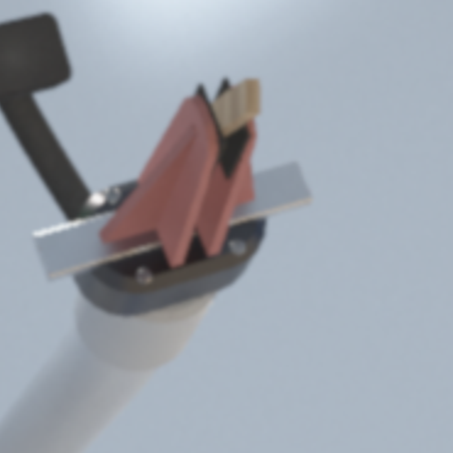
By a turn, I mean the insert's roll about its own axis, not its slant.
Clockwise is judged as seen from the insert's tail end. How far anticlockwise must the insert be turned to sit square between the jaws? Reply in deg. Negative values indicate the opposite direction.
-18
